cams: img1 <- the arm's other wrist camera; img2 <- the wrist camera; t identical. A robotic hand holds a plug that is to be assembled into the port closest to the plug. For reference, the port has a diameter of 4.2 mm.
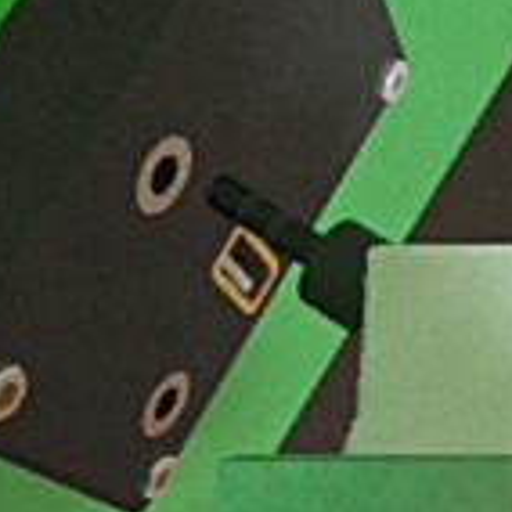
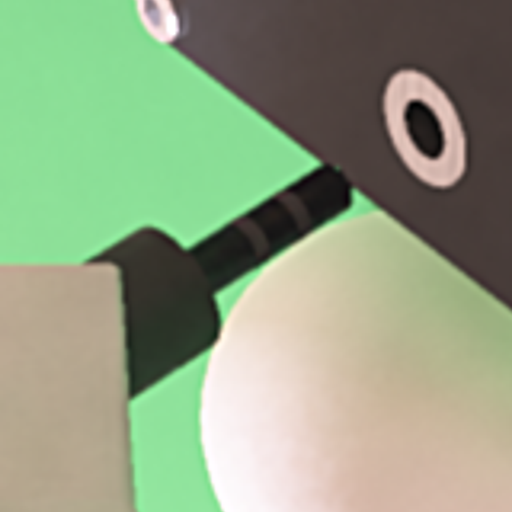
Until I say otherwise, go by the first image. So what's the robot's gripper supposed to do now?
Swing the plug's tail end 6° toward the top of the picture and 3° to the far side, pivoting on its tip. Move the plug 1 mm toward the bottom of the picture and 2 mm to the far side. Then slide it straight in.
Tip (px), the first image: [214, 188]
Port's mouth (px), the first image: [164, 175]
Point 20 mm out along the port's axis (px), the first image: [340, 259]
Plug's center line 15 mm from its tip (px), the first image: [338, 267]
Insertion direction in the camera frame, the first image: [-0.87, -0.42, 0.25]
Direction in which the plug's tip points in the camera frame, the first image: [-0.80, -0.51, 0.30]
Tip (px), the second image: [340, 183]
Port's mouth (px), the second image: [424, 129]
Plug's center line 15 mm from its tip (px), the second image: [162, 296]
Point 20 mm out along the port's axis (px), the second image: [165, 251]
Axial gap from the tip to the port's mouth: 6 mm
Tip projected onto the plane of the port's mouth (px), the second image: [418, 146]
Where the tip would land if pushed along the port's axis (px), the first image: [160, 162]
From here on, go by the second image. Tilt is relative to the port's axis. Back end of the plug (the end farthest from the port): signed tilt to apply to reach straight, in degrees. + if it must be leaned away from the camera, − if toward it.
4°
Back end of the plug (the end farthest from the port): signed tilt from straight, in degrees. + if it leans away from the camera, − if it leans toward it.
-4°
